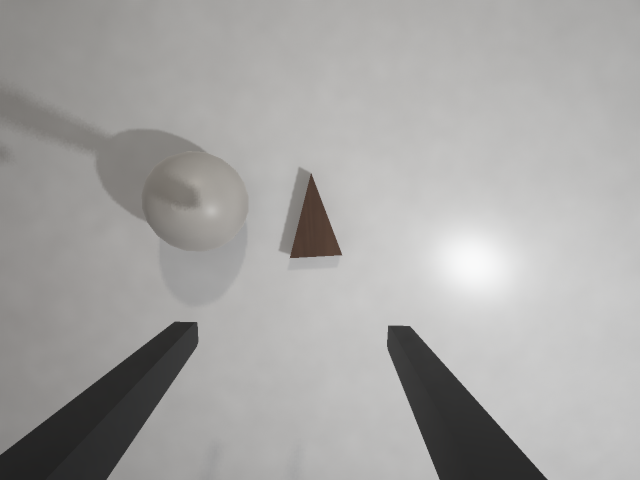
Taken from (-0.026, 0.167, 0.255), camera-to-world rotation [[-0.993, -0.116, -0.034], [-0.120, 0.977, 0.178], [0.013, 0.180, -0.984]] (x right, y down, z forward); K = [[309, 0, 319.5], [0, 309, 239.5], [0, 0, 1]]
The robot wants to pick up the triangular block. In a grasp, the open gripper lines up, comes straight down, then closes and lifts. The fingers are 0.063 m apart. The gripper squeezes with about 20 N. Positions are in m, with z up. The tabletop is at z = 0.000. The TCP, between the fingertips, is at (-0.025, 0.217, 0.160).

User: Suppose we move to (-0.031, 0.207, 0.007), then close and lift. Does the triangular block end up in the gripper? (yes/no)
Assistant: yes

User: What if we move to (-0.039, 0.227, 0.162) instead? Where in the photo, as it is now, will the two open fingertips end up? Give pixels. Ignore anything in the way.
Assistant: (238, 366) and (426, 369)
